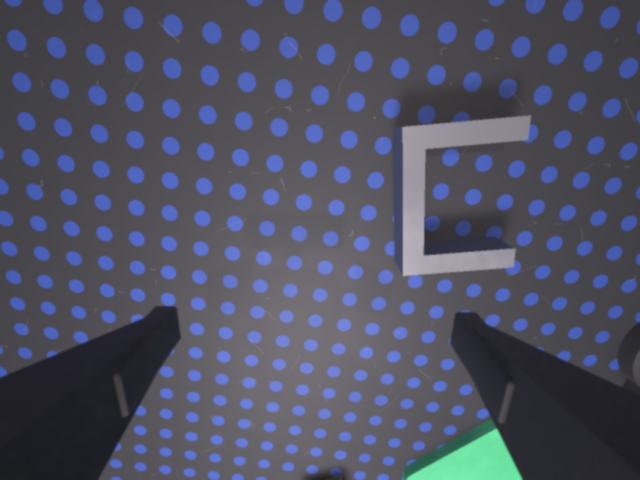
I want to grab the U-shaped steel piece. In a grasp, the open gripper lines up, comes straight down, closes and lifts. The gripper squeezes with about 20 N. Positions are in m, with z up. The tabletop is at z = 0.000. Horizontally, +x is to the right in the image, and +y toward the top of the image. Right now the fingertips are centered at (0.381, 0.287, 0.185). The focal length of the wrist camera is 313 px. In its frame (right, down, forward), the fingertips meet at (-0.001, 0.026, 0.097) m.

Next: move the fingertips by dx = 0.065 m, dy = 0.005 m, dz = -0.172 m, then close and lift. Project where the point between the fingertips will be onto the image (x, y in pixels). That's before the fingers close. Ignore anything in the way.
(397, 201)

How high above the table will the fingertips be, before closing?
0.013 m

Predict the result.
It's held firmly, and lifts cleanly.

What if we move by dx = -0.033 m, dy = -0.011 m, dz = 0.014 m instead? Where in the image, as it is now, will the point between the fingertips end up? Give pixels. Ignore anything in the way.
(196, 389)

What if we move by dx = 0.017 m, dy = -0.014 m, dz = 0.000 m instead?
(367, 364)
